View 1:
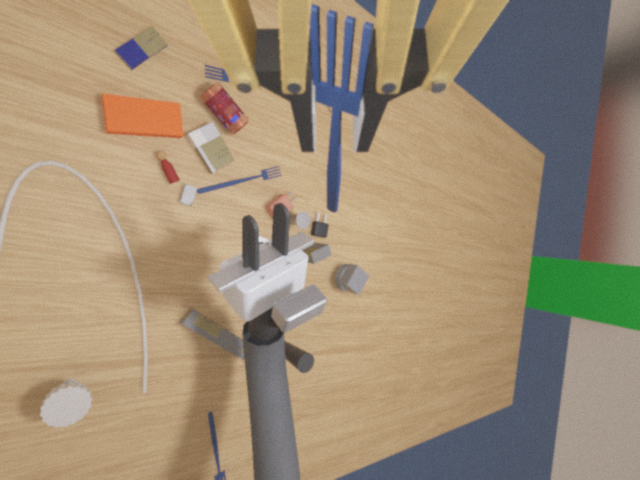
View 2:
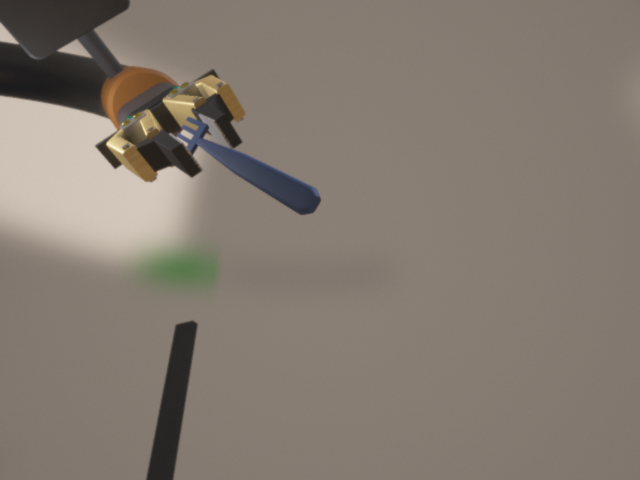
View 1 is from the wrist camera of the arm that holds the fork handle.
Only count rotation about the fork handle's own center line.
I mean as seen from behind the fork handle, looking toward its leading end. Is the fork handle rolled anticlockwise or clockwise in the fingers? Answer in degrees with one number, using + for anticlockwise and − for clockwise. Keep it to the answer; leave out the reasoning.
-24
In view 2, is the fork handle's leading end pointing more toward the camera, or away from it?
Toward
